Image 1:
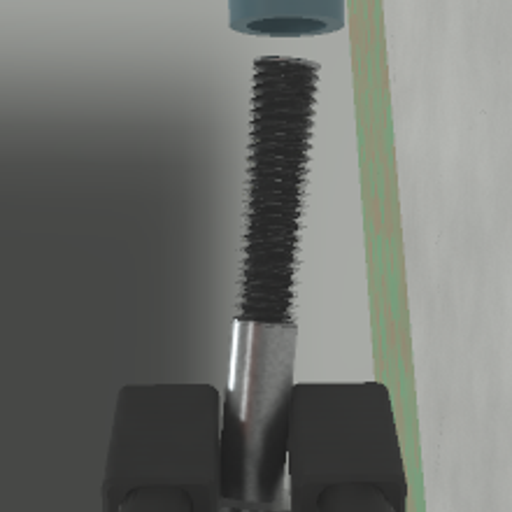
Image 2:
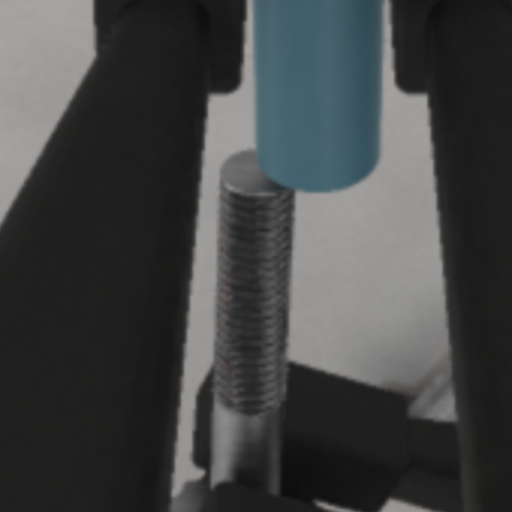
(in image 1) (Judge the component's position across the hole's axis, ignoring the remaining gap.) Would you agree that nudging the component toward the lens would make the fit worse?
No
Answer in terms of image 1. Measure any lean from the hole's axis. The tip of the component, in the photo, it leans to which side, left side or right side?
right
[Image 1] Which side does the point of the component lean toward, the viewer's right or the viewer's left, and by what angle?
The viewer's right, 6°
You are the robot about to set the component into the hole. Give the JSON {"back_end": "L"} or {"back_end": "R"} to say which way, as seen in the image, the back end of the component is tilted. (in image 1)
{"back_end": "L"}
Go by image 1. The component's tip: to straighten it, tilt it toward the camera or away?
Away, by 3°.
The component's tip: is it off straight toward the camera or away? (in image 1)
Toward, by 3°.
